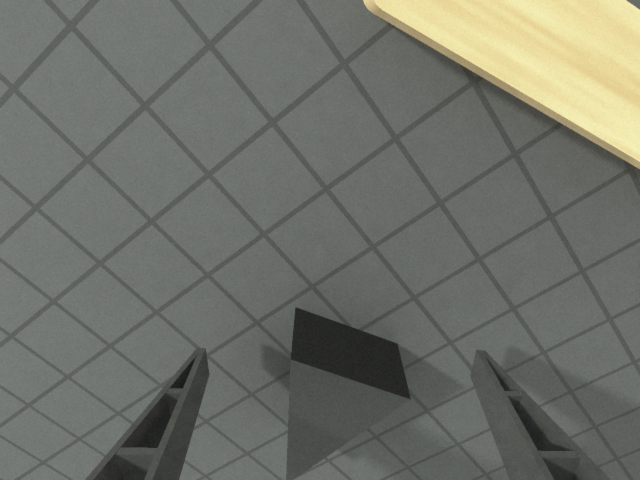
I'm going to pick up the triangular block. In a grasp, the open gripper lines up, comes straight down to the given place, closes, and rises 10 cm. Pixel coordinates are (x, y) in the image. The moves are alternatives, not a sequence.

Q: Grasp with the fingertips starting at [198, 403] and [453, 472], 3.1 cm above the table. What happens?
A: A finger catches its edge, and pushes it aside.

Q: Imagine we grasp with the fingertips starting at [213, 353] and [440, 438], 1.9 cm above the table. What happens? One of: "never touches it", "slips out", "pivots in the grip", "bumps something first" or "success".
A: success

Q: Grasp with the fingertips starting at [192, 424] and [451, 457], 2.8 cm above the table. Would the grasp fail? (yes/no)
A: yes
